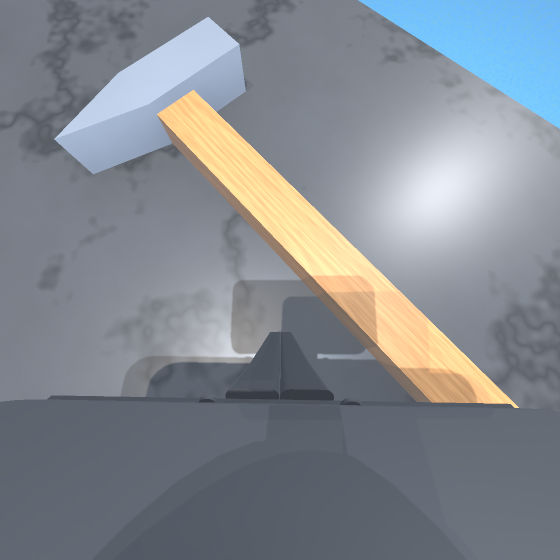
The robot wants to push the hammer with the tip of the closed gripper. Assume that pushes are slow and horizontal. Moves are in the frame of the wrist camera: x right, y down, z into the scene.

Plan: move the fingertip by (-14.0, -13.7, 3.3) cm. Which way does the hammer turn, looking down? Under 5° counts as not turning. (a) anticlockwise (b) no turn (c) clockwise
c
